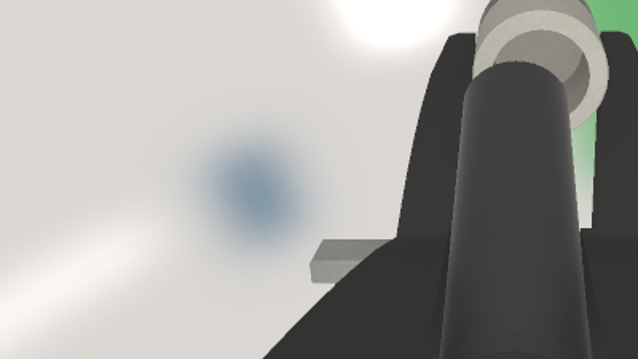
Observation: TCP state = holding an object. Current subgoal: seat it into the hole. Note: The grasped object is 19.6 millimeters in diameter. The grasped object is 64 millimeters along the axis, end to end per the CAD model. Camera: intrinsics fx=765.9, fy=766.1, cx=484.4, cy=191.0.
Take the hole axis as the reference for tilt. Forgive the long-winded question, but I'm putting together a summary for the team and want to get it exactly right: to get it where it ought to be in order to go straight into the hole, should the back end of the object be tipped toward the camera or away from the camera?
Toward
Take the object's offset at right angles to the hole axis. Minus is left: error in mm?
-5.0 mm
